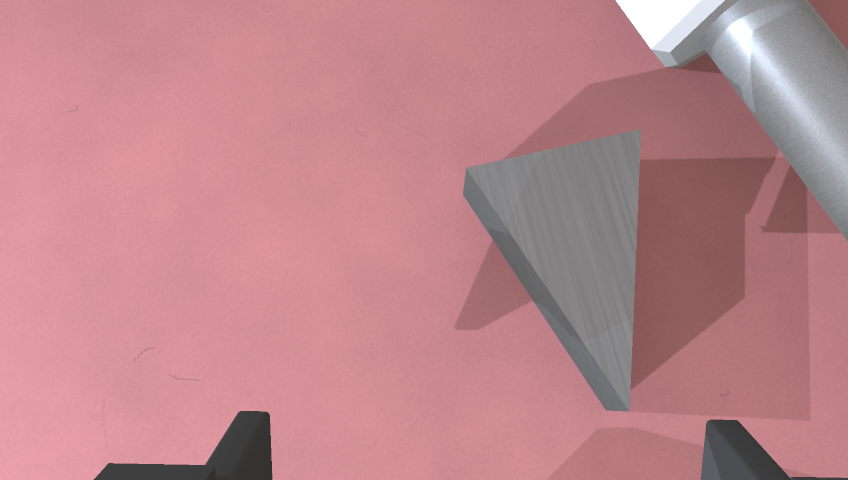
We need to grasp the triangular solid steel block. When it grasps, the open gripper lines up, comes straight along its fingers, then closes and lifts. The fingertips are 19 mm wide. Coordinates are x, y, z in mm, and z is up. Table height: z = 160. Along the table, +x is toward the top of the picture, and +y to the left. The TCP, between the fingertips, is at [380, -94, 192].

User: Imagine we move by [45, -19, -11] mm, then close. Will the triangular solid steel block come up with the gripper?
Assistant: No.
